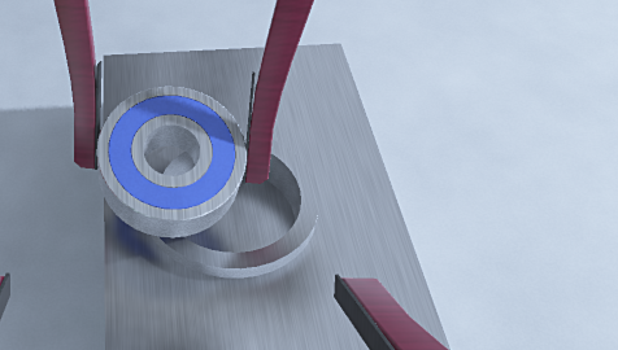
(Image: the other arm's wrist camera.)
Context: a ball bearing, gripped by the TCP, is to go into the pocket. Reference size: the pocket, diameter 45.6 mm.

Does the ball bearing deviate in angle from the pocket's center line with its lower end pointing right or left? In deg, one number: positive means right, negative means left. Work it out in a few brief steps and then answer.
Lower end at (169, 170)
10 mm back along its center line: (170, 156)
If it were straight, that would be at (169, 148)
The difference has a component of 2.5 px right
At about 3.28 px/mm, that's 2.5 / 3.28 = 0.8 mm
Its back end leans asin(0.8 / 10) = 5° that way, so its lower end points left
Answer: -5
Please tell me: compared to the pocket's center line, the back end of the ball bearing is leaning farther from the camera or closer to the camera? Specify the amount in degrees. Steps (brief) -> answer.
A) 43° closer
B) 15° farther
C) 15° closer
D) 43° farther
If it were straight, the ball bearing would be seen about 40° from end-on
It's seen about 25° from end-on
Its back end leans 40 - 25 = 15° closer to the camera, so its lower end points farther from the camera
Answer: C
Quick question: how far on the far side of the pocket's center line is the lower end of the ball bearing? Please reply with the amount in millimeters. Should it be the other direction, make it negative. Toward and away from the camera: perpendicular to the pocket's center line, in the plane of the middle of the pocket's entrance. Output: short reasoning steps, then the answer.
Lower end at (169, 170), pocket at (229, 193)
Gap along the axis ≈ 9.1 mm
Pushed straight in, it lands at (169, 188)
Its miss has a component of 1.8 px farther from the camera
Scale that way ≈ 2.42 px/mm
Offset = 1.8 / 2.42 = 0.7 mm
Answer: 0.7
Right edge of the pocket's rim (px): (301, 196)
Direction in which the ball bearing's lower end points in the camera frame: [-0.01, 0.47, 0.88]
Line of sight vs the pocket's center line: 39°
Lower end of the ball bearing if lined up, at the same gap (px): (230, 174)
